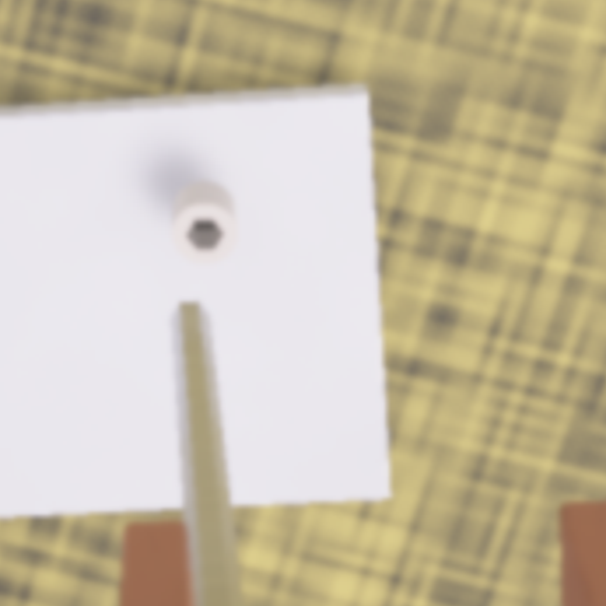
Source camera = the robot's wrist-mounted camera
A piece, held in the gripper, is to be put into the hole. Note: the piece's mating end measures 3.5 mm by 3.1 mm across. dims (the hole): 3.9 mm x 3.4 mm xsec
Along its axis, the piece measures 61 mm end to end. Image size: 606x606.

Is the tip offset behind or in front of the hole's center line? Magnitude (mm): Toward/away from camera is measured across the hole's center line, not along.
2.7 mm in front
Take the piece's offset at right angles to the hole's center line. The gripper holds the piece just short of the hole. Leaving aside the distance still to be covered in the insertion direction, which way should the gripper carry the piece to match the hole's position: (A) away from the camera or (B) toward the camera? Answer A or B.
A
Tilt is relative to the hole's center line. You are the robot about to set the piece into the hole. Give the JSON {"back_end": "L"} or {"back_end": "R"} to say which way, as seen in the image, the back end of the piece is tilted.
{"back_end": "R"}
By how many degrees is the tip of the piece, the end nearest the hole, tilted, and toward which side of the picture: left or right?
3° to the left
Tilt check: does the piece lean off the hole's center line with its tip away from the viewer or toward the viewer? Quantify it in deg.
2° away
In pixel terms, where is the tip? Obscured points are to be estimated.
x=190, y=315
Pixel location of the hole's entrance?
x=204, y=234
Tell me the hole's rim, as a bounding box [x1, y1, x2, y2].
[186, 218, 223, 250]
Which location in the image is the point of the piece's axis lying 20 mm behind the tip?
x=201, y=441
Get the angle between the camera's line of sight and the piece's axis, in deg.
28
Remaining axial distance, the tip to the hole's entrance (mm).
20.2 mm
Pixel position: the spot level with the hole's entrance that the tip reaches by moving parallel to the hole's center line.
x=191, y=209
